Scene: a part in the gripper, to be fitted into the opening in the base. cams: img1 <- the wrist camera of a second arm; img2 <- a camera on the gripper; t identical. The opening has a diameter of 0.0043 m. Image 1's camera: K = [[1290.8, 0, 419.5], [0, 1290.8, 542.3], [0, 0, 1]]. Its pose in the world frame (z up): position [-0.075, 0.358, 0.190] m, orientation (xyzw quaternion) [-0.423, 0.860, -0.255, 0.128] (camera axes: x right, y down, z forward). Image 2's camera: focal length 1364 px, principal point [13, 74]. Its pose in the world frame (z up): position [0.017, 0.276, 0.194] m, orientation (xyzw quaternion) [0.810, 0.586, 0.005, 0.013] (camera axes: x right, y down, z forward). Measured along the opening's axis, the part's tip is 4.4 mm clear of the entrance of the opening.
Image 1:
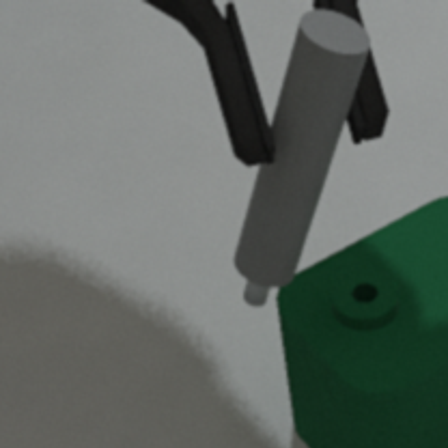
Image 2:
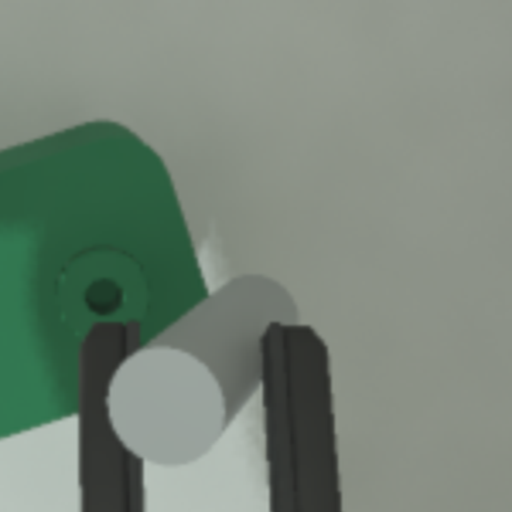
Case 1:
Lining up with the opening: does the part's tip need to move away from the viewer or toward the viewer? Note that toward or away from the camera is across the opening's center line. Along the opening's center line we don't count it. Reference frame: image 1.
Away
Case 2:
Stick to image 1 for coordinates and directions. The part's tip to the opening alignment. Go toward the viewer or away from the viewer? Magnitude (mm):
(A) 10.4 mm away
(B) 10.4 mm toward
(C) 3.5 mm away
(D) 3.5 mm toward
C
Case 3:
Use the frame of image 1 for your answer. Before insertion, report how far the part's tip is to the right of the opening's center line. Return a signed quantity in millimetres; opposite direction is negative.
-17.7
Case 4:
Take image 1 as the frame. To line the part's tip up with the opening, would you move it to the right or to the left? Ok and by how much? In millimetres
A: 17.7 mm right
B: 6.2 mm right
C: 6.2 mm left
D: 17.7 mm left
A
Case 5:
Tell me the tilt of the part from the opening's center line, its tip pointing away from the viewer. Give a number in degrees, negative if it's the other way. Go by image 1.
-3.2
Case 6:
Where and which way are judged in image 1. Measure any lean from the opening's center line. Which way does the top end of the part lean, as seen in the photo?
Right
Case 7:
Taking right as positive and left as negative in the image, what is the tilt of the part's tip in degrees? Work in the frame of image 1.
-19.4°
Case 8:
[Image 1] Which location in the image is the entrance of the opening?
[364, 292]
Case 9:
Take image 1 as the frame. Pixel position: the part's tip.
[254, 299]
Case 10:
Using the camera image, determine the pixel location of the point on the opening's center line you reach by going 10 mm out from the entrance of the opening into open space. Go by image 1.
[362, 247]
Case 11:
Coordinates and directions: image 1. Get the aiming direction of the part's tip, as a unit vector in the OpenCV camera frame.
[-0.32, 0.59, 0.74]
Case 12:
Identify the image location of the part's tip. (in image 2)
[265, 307]
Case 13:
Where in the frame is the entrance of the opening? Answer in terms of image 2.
[103, 297]
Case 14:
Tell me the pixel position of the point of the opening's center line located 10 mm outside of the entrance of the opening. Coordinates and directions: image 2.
[109, 314]
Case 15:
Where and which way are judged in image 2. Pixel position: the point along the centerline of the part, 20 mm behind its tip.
[231, 341]
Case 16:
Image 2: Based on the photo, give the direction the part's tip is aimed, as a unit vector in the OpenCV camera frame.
[0.34, -0.01, 0.94]
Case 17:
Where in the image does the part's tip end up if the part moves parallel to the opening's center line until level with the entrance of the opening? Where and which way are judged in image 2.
[258, 299]
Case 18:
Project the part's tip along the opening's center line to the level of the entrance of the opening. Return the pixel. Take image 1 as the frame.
[257, 318]
